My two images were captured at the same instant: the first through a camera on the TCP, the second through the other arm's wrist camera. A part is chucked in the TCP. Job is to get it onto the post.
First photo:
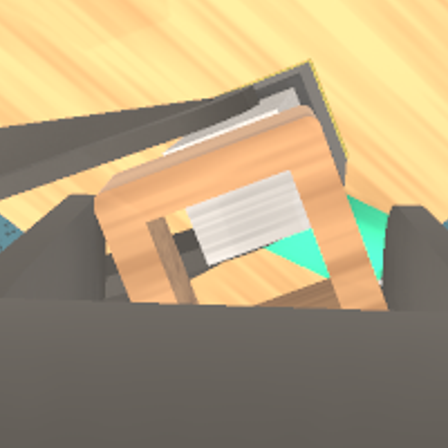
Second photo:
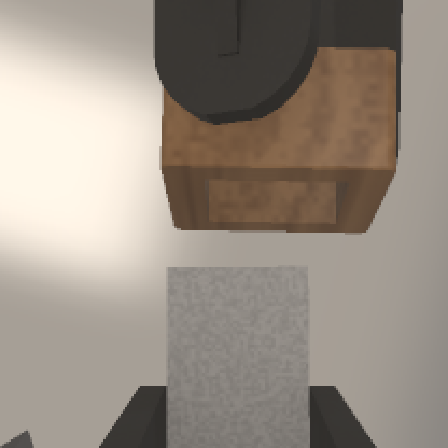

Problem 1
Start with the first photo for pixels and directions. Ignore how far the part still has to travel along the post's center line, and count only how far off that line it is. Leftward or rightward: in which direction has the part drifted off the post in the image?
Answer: Rightward

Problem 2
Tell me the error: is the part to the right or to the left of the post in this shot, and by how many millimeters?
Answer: To the right, 1.8 millimeters

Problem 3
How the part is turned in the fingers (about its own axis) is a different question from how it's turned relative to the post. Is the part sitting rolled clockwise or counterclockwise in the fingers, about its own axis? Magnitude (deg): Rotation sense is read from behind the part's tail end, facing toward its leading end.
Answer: counterclockwise, 22°

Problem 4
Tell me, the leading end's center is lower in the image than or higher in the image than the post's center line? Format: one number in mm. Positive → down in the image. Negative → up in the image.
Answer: 5.8
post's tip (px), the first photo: (242, 188)
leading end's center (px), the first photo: (245, 238)
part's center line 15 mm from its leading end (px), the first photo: (244, 261)
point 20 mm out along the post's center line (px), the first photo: (226, 213)
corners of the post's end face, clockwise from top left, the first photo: (162, 153), (276, 108), (322, 224), (208, 265)
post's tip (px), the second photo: (236, 275)
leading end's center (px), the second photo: (274, 203)
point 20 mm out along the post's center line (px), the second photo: (235, 149)
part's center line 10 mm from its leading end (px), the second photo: (275, 142)
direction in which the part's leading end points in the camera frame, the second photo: [-0.02, 0.99, -0.15]
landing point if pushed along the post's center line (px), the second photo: (274, 275)
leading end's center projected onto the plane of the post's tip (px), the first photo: (253, 222)

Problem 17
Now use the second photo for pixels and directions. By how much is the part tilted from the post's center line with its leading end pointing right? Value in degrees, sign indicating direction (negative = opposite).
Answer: -1
